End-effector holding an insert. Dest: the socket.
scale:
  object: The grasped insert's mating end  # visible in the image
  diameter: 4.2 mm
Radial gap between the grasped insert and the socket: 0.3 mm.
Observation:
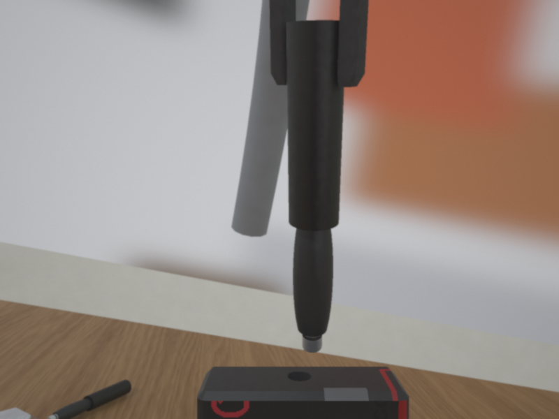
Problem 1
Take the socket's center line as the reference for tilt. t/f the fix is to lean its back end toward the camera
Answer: false
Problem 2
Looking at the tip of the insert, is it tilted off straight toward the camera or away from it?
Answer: Away
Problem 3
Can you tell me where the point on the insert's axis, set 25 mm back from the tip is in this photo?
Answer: [313, 238]
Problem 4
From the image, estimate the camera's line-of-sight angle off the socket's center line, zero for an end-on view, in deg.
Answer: 67
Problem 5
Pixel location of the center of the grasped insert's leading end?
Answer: [311, 346]
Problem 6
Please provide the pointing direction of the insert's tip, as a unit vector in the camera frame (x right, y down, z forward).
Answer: [0.01, 0.94, 0.34]
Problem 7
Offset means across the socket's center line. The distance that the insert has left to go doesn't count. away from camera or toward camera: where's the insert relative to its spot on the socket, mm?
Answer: away from camera, 3.7 mm
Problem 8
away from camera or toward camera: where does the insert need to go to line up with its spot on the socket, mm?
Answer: toward camera, 3.7 mm
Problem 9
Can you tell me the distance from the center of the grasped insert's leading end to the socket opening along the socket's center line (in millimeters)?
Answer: 4.8
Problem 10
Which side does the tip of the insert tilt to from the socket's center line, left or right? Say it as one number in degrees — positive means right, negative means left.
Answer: 0
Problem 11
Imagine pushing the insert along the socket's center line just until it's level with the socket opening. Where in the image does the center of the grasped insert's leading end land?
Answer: [311, 368]
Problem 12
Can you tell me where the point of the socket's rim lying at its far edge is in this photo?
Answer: [299, 371]
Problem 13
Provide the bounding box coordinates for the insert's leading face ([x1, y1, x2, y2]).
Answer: [302, 340, 321, 353]
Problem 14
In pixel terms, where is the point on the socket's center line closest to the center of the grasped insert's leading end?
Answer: [299, 352]
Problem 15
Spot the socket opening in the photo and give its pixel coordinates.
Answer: [299, 375]
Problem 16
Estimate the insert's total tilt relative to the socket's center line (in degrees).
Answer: 18
